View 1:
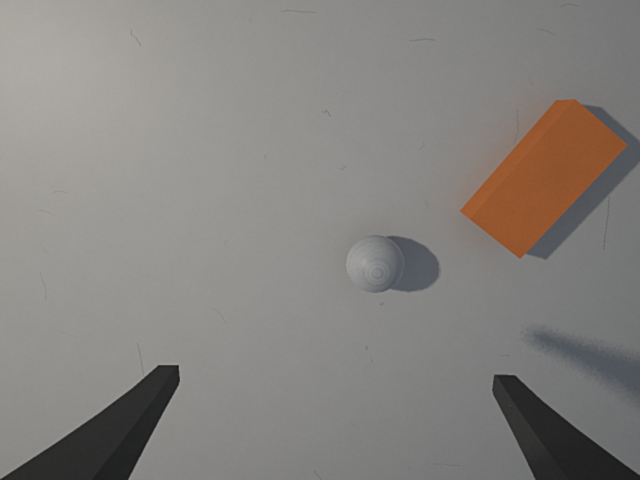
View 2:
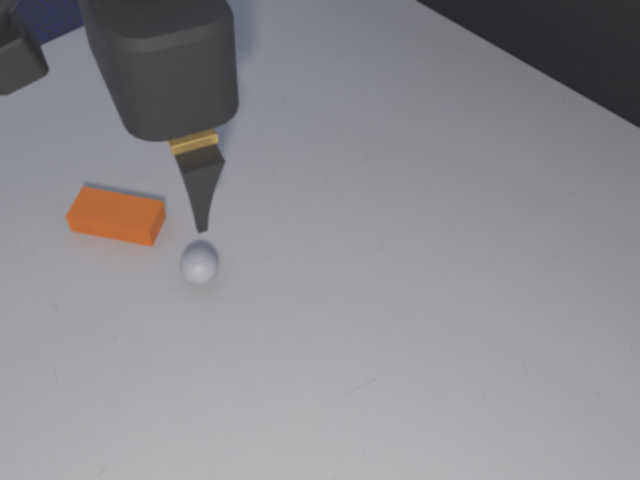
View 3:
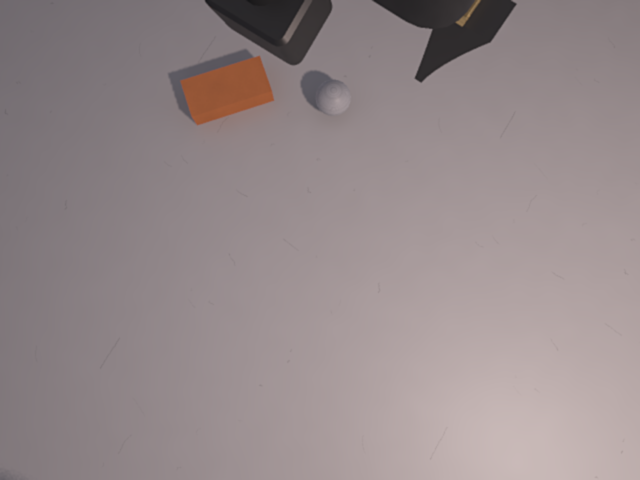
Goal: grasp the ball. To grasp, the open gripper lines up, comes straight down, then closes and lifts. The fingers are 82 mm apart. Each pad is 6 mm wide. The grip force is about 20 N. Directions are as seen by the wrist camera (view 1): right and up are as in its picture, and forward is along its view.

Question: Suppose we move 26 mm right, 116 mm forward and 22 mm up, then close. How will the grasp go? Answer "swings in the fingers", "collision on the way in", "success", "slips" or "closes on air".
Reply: success

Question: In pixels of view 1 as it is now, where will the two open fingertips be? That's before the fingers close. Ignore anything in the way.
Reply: [298, 265] and [456, 268]

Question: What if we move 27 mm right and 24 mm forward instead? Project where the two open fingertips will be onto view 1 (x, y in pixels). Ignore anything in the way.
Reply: [287, 350] and [550, 358]

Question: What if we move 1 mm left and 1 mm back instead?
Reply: [175, 373] and [490, 383]

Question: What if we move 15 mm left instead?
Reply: [122, 373] and [434, 382]

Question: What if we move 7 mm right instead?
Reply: [205, 373] and [519, 382]

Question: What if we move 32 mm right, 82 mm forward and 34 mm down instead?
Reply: [307, 395] and [493, 401]

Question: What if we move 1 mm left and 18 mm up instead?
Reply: [174, 304] and [487, 311]

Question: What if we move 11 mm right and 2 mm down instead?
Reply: [220, 379] and [534, 389]

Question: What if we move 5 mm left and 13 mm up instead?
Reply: [162, 325] and [475, 333]
